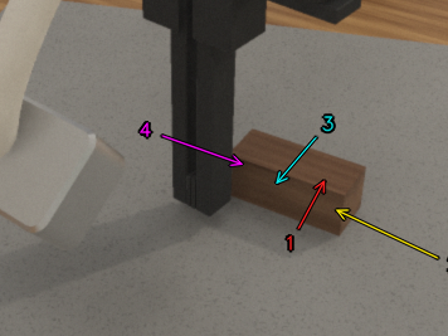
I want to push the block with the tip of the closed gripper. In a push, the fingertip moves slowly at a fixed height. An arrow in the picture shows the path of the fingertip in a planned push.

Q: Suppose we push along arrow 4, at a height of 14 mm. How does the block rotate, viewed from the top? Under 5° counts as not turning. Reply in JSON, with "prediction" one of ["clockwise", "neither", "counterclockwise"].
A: {"prediction": "neither"}
